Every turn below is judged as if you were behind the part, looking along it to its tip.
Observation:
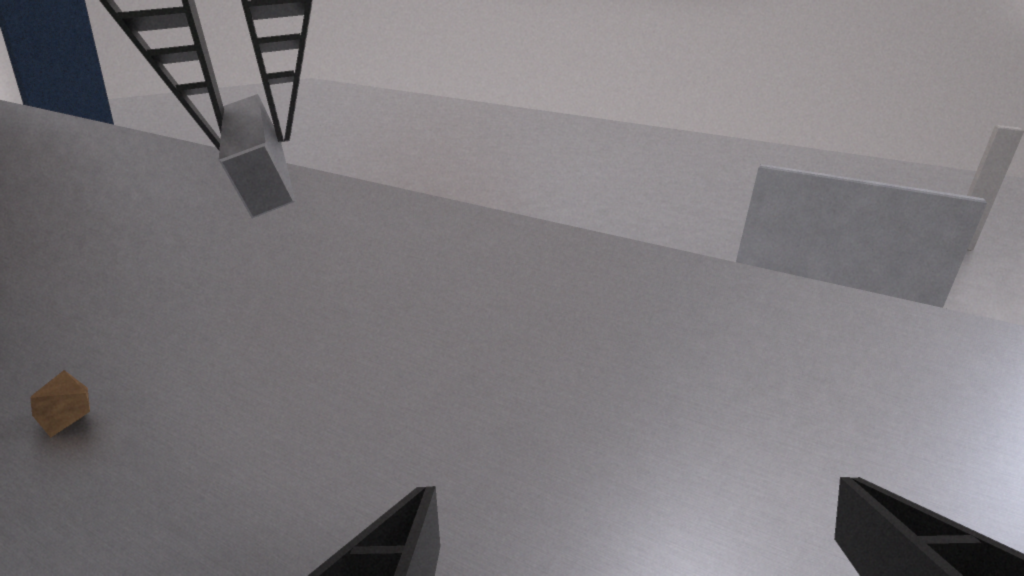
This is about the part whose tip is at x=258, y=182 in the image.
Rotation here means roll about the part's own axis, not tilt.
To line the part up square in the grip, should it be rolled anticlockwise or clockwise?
Anticlockwise
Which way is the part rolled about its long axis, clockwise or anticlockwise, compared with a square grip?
Clockwise
